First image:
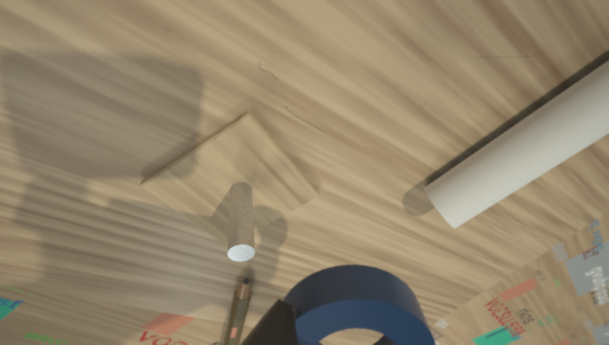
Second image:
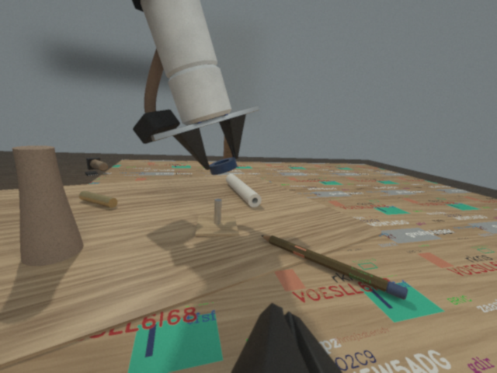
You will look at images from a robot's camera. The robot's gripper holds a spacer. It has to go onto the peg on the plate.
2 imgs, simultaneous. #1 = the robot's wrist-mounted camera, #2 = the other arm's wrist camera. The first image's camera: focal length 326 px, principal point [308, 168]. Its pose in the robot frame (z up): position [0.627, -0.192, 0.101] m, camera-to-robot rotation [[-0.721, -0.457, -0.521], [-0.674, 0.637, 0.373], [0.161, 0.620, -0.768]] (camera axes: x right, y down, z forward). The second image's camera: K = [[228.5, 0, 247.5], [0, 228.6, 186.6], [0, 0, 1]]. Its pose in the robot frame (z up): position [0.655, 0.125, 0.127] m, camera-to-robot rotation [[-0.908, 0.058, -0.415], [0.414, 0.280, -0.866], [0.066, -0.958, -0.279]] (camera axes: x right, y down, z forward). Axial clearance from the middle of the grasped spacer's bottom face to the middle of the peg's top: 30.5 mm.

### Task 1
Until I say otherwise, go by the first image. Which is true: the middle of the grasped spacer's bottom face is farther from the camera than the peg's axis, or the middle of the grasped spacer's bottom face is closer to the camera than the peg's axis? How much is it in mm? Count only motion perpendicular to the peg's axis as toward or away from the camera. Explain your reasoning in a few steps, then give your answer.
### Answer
The first image: leading end at [348, 321], peg at [241, 253]
The second image: leading end at [224, 170], peg at [218, 199]
Let g be the gap along the axis, d the offset away from the first image's camera, and s the offset to the right in the first image
s ≈ 27.1 mm
In the first image it looks 17.8 mm out along the axis: 0.79 g + 0.6 d - 0.09 s = 17.8
In the second image it looks 6.6 mm across the axis (right is positive): 0.89 d + 0.46 s = 6.6
Solving: g = 30.6 mm, d = -6.6 mm
=> Closer, 6.6 mm

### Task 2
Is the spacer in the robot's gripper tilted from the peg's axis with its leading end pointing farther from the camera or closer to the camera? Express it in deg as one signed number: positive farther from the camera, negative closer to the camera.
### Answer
+18

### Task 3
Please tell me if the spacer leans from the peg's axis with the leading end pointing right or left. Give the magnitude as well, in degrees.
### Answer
Right, 8°

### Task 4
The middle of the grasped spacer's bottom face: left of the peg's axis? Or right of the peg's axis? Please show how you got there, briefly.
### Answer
Leading end at [348, 321], peg at [241, 253]
Gap along the axis ≈ 30.5 mm
Pushed straight on, it lands at [324, 227]
Its miss has a component of 85.3 px right
Scale that way ≈ 3.15 px/mm
Offset = 85.3 / 3.15 = 27.1 mm
=> Right
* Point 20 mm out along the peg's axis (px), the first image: [241, 312]
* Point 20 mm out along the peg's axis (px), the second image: [218, 183]
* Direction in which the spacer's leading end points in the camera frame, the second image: [0.27, 0.92, 0.30]
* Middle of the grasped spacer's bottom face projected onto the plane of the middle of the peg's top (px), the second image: [223, 193]
